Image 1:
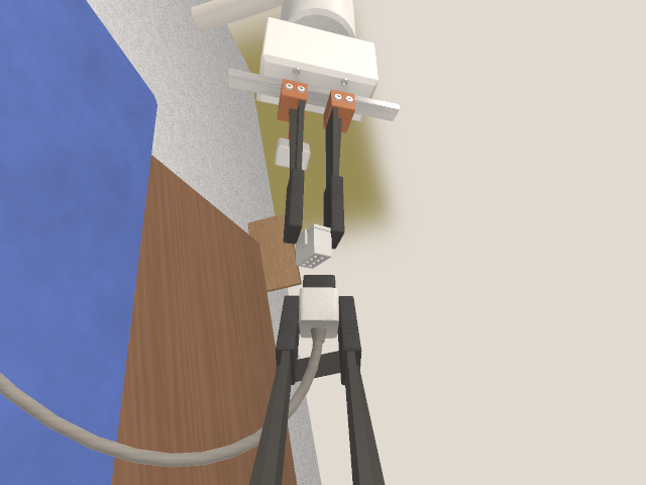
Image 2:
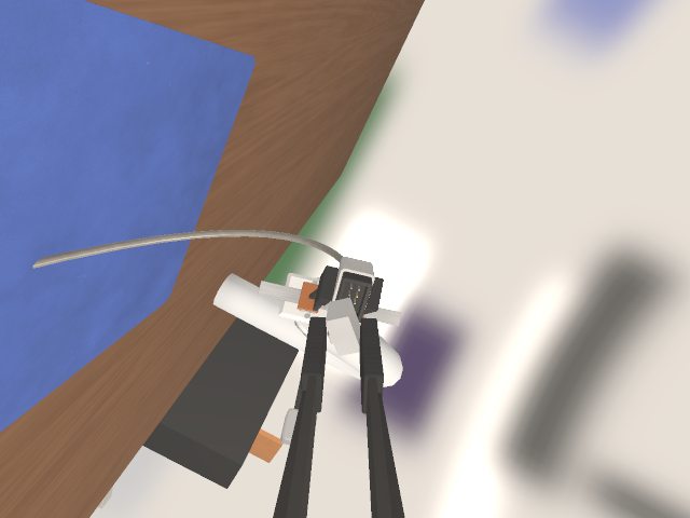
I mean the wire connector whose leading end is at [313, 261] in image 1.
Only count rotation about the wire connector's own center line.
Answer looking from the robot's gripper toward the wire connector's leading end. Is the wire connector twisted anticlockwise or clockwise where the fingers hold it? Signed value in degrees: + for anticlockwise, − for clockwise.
18
